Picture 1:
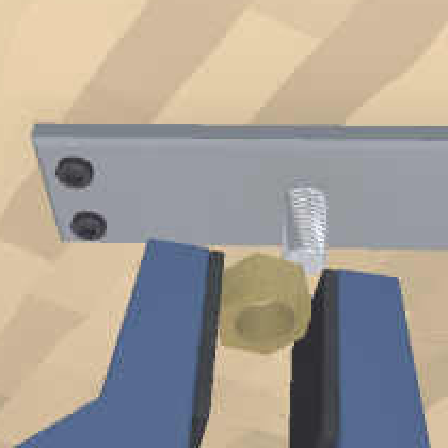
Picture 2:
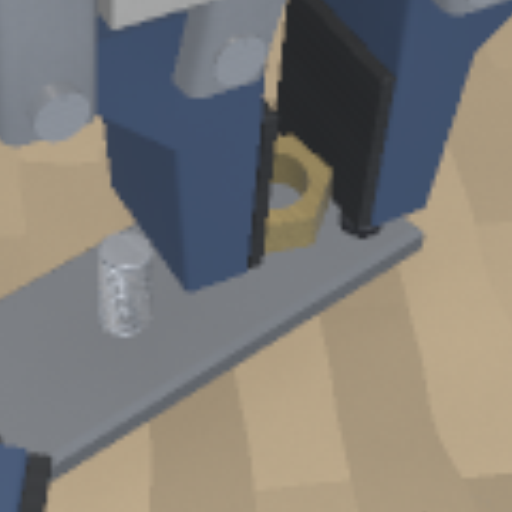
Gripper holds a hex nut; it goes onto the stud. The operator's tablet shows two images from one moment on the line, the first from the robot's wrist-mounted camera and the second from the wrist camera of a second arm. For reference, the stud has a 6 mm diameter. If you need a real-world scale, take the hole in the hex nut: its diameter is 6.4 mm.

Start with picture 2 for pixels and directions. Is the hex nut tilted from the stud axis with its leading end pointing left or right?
right
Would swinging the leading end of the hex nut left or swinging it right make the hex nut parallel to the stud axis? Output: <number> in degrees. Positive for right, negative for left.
-4
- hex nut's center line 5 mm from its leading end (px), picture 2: (274, 181)
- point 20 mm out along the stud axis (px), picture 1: (301, 401)
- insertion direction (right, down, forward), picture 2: [0.00, 0.68, 0.74]
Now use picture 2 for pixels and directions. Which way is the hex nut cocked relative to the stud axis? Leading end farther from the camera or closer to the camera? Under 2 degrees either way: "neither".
farther
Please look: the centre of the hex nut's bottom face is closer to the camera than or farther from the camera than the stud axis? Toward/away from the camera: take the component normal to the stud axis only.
closer
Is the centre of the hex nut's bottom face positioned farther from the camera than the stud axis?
no
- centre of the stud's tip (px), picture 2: (125, 249)
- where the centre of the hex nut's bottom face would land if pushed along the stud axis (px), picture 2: (261, 320)
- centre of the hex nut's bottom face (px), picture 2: (274, 211)
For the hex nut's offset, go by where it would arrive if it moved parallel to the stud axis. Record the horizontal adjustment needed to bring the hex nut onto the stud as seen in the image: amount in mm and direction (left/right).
14.8 mm left
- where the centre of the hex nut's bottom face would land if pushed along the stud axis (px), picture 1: (264, 177)
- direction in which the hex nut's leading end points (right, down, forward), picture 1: [-0.09, -0.64, 0.76]
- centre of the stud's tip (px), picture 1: (304, 263)
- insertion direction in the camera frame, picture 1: [0.10, -0.72, 0.69]
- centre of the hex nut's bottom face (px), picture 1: (258, 285)
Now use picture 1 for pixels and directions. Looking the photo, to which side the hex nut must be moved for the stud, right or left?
Right
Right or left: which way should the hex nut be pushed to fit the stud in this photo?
It should be pushed to the right.
